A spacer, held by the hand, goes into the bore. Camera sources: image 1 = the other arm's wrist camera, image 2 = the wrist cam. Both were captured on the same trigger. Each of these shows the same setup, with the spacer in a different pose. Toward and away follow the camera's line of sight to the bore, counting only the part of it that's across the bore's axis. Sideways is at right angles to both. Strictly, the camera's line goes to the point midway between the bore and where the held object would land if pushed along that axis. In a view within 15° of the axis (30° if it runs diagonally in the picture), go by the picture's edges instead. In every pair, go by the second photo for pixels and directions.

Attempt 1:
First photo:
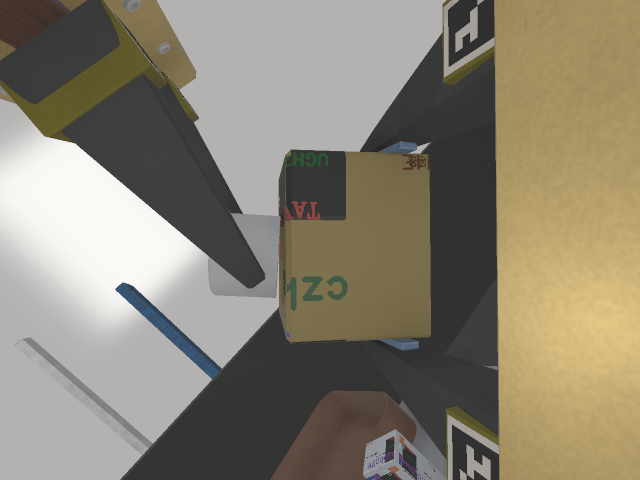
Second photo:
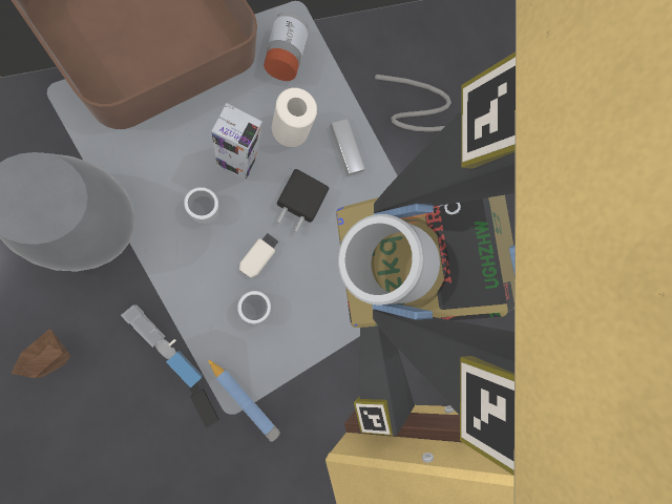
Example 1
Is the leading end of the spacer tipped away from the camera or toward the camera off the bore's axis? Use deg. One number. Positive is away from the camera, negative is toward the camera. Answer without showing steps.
+3
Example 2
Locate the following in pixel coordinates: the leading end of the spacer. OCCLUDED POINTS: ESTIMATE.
(399, 263)
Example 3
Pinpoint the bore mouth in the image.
(401, 263)
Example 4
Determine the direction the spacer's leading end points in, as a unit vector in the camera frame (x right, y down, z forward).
[0.48, 0.08, 0.87]
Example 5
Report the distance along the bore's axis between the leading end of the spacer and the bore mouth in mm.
1 mm

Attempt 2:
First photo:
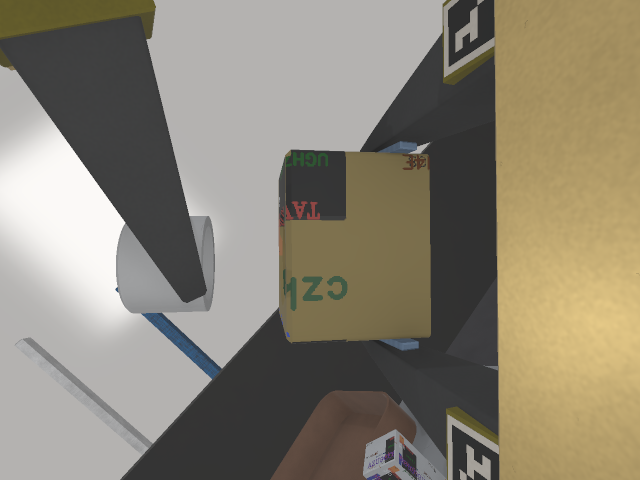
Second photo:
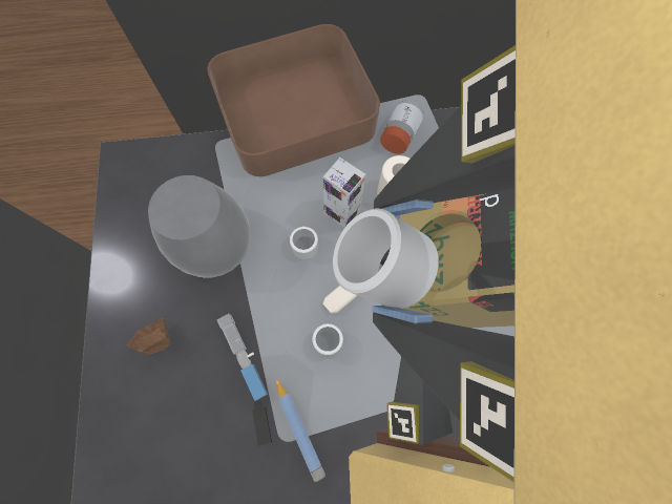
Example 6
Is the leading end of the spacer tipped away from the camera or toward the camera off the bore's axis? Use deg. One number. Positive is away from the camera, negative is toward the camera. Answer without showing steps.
0
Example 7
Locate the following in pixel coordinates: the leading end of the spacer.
(402, 268)
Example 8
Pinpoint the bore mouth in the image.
(440, 250)
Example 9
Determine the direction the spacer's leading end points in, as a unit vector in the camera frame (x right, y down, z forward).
[0.71, 0.32, 0.63]
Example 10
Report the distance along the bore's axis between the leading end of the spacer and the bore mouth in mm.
24 mm

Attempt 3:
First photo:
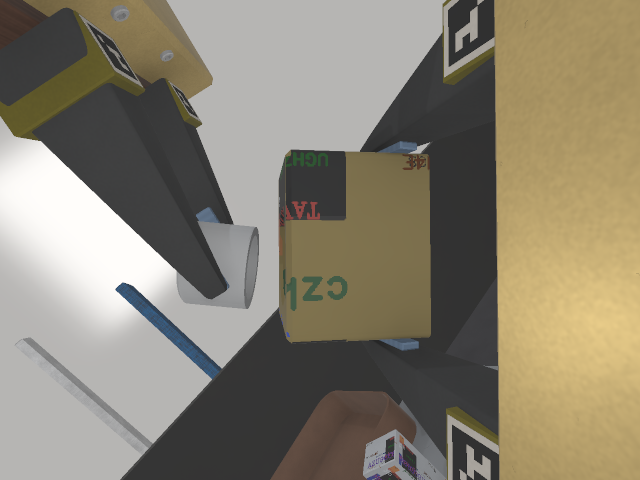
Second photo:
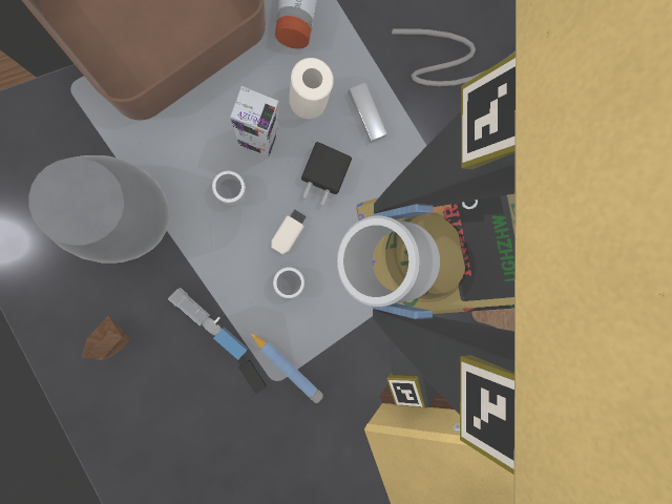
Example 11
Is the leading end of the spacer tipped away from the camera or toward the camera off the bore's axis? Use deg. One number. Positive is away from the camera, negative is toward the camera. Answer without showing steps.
+7
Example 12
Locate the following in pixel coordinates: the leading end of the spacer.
(400, 261)
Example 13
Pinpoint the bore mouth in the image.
(421, 257)
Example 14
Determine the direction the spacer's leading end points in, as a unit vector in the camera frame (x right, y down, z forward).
[0.53, 0.01, 0.85]
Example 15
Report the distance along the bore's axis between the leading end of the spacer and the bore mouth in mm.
11 mm

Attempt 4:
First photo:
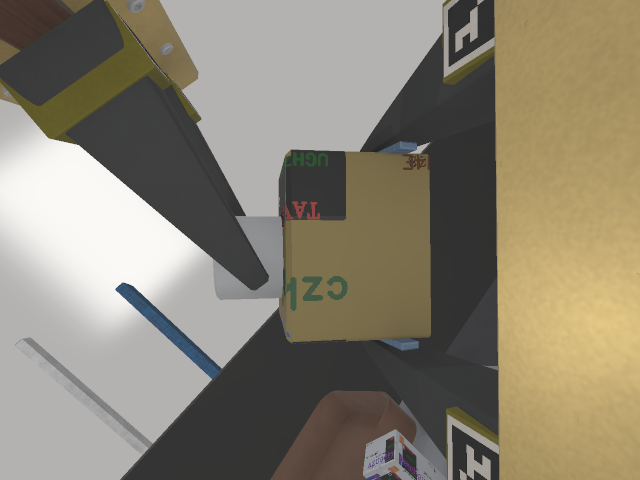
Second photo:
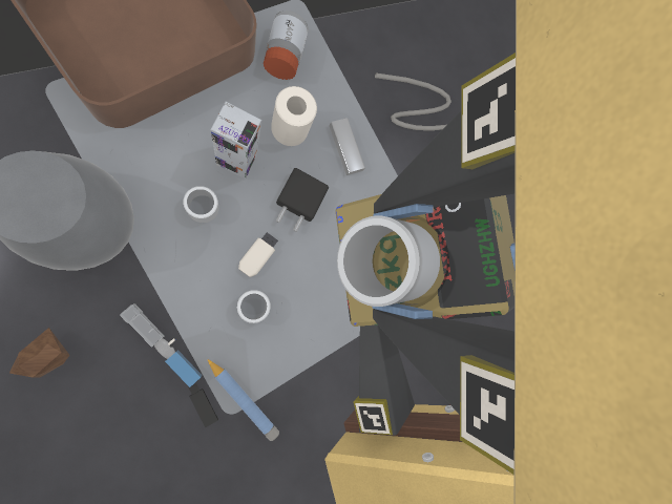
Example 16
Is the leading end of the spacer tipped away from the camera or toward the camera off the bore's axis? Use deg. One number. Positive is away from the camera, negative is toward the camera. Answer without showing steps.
0
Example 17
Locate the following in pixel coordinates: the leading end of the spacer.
(400, 261)
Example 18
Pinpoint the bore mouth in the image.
(401, 261)
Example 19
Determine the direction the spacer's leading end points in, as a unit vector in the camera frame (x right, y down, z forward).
[0.53, 0.01, 0.85]
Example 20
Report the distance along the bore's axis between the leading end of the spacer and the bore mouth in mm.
1 mm
